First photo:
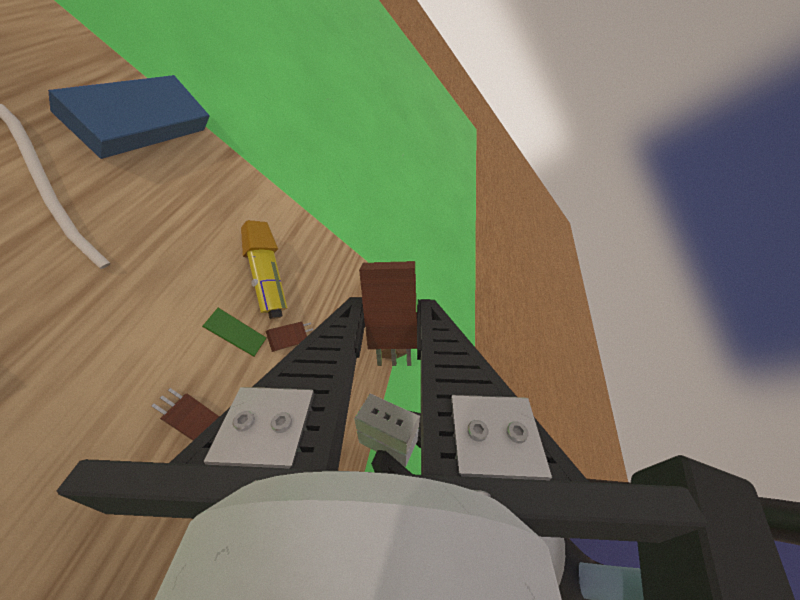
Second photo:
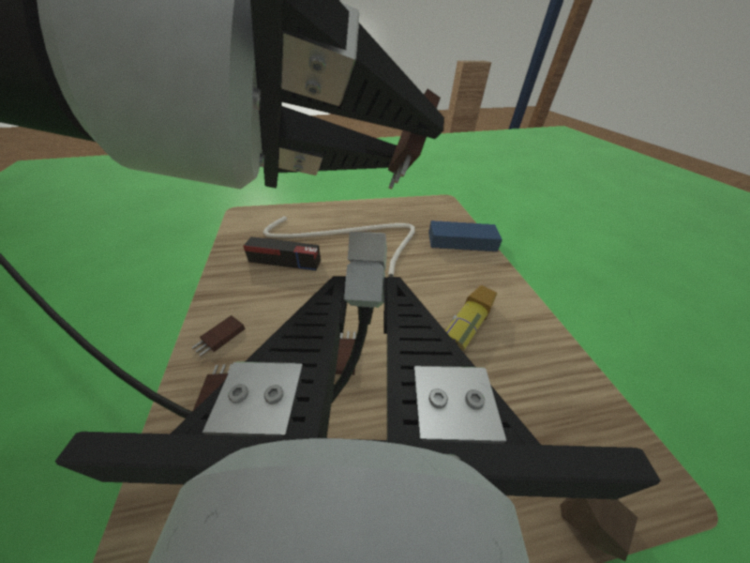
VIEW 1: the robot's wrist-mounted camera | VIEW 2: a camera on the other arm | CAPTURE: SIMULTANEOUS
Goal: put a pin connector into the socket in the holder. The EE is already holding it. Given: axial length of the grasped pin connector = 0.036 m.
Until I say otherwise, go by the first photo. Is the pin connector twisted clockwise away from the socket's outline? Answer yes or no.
No
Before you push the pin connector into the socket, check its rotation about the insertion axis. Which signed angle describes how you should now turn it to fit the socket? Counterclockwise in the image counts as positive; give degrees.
-24°
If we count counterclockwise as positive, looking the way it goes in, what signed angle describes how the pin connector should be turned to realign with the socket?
-24°
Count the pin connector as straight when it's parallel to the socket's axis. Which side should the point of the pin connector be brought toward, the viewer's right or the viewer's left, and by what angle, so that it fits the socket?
The viewer's left, 2°
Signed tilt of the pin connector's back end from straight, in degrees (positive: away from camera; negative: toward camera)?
+18°
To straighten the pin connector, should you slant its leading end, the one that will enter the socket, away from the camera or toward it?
away
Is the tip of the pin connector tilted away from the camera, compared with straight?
No
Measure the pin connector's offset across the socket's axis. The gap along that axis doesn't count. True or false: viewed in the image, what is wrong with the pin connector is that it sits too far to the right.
True
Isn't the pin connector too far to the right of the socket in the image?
Yes
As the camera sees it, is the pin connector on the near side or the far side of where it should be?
the far side
